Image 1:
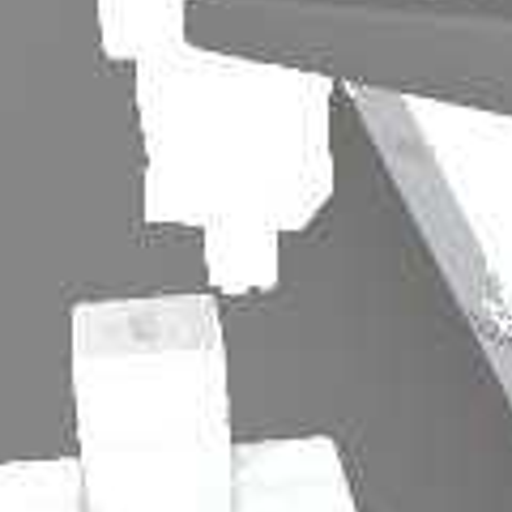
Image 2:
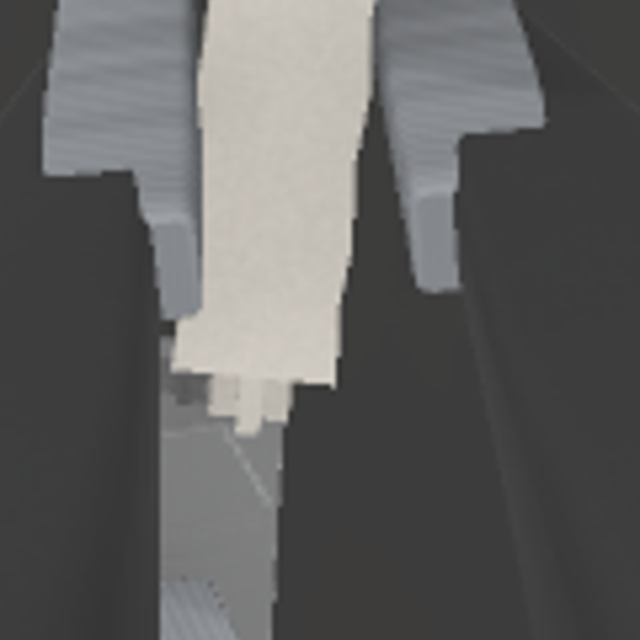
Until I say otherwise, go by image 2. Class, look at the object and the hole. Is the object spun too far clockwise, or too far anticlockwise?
clockwise

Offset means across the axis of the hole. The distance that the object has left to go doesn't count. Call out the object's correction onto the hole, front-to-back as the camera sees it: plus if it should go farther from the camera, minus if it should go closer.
+8 mm

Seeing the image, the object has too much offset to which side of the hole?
The right

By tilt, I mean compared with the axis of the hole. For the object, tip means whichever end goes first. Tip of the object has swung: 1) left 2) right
1
